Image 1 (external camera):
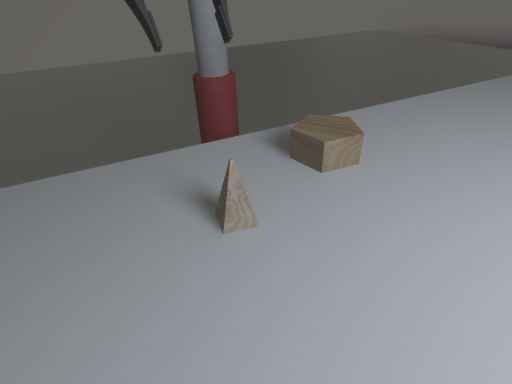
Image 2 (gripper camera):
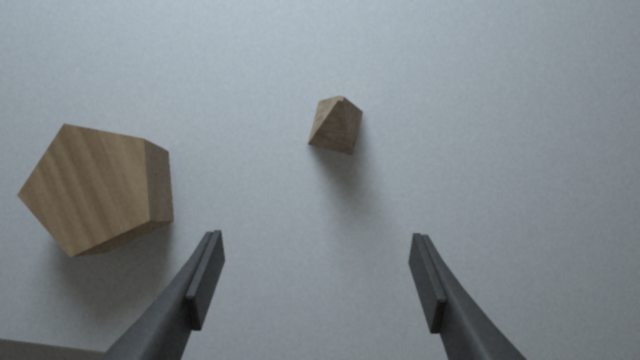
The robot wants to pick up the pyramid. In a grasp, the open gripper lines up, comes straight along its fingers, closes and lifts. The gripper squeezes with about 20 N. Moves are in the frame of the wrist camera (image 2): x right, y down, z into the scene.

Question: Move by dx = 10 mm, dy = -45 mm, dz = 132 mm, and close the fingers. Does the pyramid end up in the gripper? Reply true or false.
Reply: false

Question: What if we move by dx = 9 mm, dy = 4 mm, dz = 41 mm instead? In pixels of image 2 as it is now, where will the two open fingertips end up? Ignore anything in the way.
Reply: (268, 238) and (407, 240)

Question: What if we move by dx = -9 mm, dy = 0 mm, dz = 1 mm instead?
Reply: (198, 245) and (383, 248)
